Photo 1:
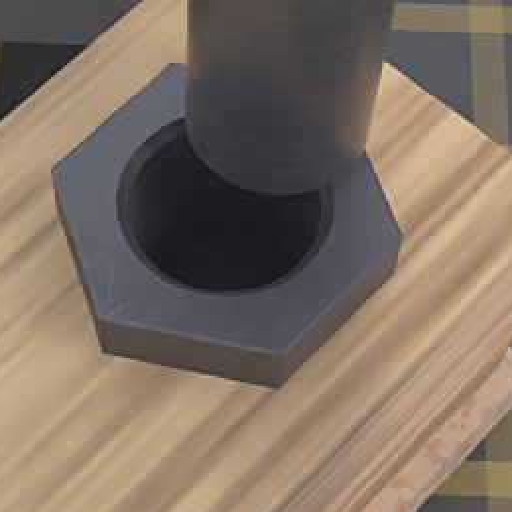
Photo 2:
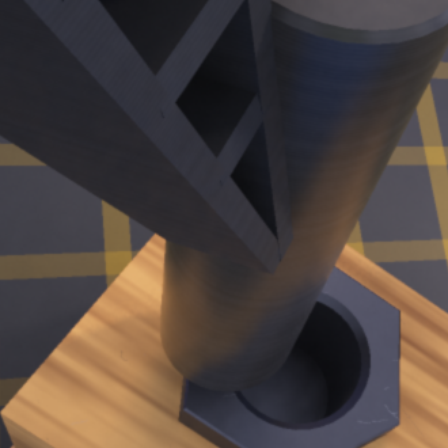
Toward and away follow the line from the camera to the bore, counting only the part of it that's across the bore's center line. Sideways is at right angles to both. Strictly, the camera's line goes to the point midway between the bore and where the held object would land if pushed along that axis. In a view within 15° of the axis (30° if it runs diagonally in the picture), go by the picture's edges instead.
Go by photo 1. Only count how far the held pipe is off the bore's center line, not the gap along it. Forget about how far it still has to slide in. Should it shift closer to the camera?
Yes

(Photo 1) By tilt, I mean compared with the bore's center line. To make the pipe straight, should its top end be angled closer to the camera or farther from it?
It should be angled closer to the camera.

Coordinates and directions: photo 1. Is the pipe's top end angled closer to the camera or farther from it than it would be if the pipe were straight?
It's angled farther from the camera.

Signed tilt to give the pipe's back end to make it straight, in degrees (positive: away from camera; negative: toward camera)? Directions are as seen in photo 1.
-2°

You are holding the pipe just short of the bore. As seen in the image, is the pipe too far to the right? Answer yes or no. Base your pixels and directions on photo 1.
Yes

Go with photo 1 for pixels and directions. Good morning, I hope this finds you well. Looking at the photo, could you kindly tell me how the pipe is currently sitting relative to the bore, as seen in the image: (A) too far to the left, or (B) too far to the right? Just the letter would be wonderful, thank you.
B

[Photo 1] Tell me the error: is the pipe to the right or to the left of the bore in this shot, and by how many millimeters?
To the right, 5.5 millimeters
